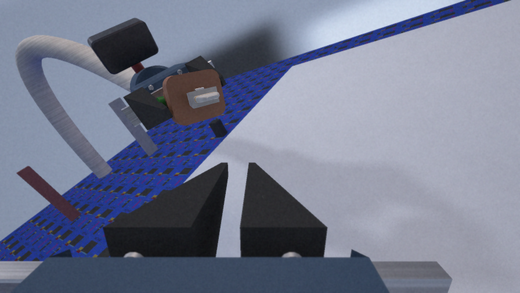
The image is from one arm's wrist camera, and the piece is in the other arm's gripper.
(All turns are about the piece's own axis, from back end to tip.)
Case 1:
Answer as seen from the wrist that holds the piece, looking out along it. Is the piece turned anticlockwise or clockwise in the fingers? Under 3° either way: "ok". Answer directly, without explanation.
anticlockwise
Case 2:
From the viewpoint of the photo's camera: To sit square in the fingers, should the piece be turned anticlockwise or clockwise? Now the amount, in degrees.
anticlockwise, 17°
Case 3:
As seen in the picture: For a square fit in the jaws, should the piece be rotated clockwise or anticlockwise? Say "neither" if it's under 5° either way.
anticlockwise
